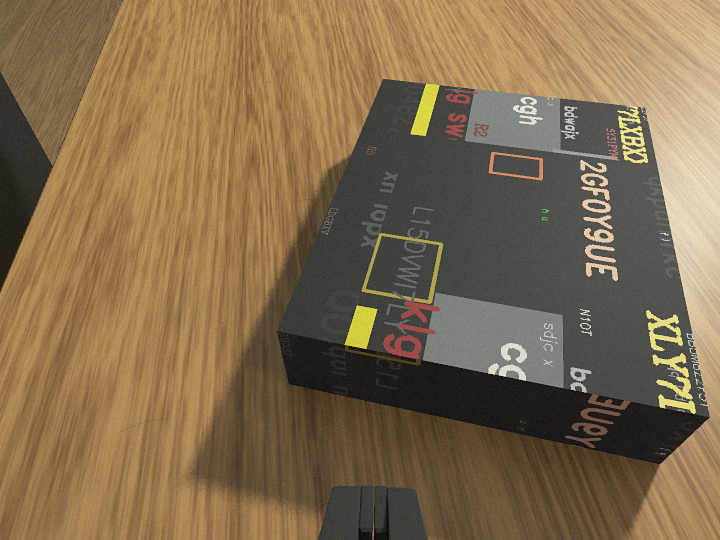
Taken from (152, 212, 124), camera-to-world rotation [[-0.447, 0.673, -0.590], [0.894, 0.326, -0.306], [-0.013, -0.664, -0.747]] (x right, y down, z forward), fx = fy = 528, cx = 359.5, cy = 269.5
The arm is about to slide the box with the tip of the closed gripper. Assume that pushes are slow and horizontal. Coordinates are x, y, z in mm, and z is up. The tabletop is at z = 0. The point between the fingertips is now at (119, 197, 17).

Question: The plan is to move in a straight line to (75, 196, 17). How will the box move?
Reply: It slides along with almost no turn.
